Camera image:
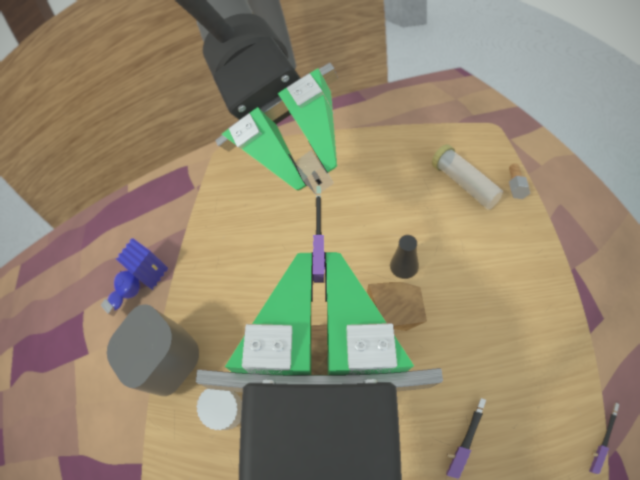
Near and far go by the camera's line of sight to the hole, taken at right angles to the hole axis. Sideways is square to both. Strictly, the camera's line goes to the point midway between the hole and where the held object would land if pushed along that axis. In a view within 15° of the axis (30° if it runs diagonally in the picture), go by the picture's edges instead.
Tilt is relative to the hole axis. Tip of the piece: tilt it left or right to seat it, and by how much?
Left by 18.1°

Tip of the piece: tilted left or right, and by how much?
Right by 18.1°

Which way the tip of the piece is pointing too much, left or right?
It points too much to the right.

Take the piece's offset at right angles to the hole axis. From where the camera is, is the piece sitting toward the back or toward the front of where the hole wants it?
front

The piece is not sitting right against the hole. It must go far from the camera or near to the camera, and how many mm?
Far from the camera, by 1.9 mm.

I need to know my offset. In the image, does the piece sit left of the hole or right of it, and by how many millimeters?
Left of it, 1.8 mm

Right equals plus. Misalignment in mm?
-1.8 mm

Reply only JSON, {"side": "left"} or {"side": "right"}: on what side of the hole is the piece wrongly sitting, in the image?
{"side": "left"}

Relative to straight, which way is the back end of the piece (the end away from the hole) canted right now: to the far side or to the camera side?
Far side

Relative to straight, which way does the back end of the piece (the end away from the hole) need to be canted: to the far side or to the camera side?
Camera side

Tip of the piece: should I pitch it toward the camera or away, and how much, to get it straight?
Away, 4.8°
